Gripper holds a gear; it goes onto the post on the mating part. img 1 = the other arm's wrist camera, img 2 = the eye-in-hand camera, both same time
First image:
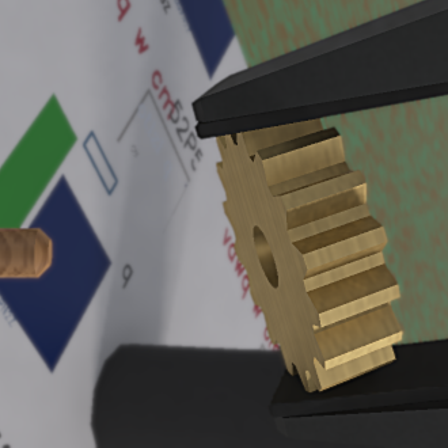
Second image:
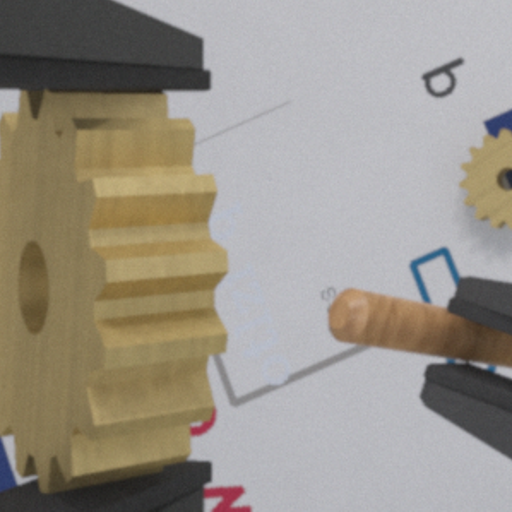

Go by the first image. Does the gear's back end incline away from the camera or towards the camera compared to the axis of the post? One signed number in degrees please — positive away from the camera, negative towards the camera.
10

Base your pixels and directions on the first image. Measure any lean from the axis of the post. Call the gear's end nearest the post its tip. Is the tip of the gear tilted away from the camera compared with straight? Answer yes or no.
no

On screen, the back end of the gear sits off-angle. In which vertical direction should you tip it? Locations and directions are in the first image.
Down

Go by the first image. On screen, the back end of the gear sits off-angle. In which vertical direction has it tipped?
Up

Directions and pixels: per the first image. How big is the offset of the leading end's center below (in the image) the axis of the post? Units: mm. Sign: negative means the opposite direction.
0

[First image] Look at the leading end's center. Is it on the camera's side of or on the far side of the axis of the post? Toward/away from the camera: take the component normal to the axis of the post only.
Camera's side

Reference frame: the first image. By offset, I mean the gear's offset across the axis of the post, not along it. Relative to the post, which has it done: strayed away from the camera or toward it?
toward
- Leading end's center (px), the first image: (265,257)
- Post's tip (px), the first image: (50,252)
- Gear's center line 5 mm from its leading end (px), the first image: (306,242)
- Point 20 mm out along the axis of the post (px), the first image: (231,252)
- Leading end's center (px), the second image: (146,277)
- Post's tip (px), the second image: (339,313)
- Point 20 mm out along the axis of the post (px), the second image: (173,283)
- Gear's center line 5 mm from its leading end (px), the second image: (83,283)
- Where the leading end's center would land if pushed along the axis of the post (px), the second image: (348,314)
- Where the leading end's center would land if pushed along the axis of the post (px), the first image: (48,256)
